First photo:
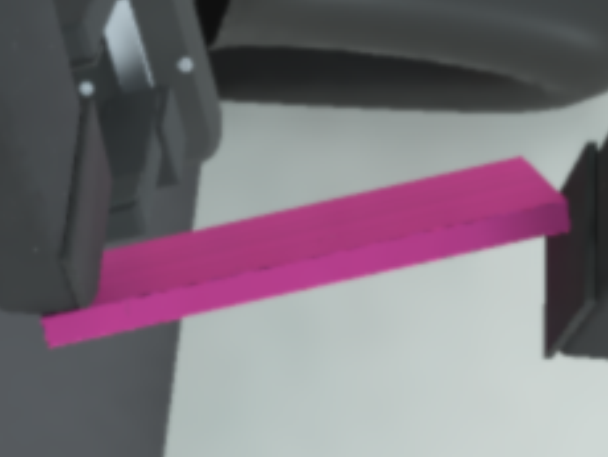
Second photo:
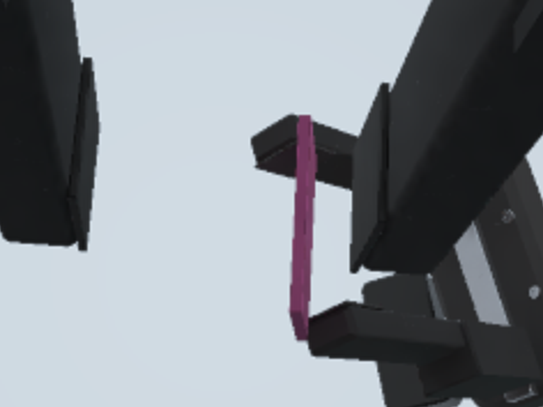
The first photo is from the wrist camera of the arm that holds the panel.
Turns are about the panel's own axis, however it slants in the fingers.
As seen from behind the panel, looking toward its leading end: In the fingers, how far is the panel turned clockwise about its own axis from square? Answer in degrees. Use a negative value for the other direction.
-17.8
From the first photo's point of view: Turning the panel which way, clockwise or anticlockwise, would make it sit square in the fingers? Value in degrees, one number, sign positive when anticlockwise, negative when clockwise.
-17.8
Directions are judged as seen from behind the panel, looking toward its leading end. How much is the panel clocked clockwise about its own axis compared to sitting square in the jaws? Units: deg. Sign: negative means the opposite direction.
-17.8
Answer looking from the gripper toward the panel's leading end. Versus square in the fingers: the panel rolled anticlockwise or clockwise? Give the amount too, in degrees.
17.8° anticlockwise
